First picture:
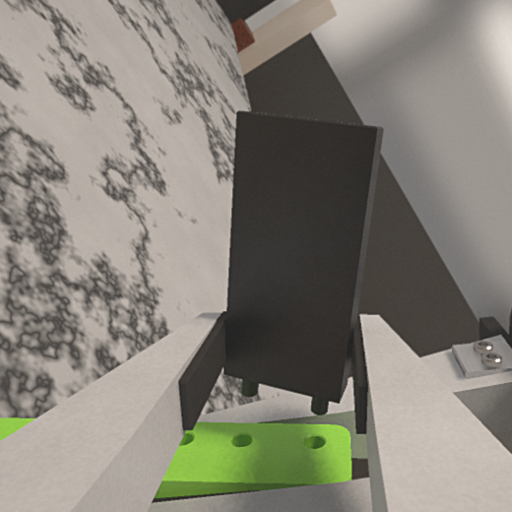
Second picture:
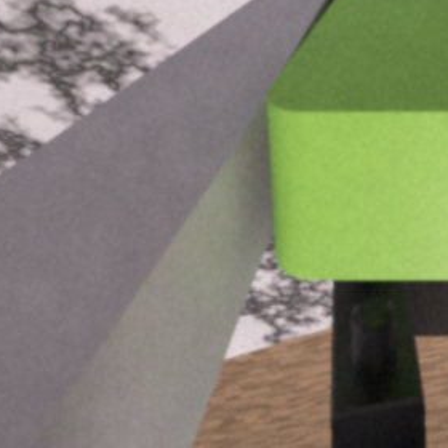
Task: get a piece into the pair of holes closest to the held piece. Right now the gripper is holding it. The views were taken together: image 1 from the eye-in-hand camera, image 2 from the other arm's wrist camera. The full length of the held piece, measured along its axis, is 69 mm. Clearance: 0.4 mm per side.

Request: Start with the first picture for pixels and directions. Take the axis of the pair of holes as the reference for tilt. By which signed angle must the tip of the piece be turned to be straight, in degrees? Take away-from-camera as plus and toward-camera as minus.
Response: -2°
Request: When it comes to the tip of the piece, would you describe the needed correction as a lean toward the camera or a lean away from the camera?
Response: Toward
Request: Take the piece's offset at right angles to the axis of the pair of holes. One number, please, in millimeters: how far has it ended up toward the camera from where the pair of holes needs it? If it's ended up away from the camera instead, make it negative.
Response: -1.2 mm
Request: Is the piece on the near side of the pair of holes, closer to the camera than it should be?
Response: No
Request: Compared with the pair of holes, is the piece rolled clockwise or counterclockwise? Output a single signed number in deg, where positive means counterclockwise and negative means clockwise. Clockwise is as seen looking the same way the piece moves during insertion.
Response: -13
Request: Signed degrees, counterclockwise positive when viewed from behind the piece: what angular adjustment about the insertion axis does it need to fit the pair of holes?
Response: +13
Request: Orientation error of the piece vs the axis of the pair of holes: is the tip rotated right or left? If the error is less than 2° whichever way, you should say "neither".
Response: left
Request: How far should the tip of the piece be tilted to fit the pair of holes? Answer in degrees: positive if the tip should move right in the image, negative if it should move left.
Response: +6°
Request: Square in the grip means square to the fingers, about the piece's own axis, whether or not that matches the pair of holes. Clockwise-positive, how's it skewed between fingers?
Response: +13°
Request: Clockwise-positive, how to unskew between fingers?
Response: -13°
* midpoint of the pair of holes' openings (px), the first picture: [278, 440]
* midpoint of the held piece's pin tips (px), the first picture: [283, 402]
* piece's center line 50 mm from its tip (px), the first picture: [302, 209]
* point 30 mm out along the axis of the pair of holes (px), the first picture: [275, 333]
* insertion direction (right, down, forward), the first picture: [-0.01, 0.96, 0.27]
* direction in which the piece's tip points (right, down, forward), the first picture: [-0.11, 0.95, 0.30]
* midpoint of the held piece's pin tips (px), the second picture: [369, 256]
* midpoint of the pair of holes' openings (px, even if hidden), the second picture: [381, 166]
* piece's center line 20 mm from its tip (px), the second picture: [376, 424]
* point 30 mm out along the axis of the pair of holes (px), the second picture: [389, 398]
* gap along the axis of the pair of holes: 10.2 mm
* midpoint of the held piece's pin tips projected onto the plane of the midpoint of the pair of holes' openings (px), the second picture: [366, 173]
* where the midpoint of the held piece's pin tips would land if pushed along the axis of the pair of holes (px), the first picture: [284, 437]
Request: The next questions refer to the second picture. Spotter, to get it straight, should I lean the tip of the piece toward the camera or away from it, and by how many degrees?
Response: Toward the camera, 6°
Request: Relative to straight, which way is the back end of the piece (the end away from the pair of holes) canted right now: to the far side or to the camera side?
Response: Camera side
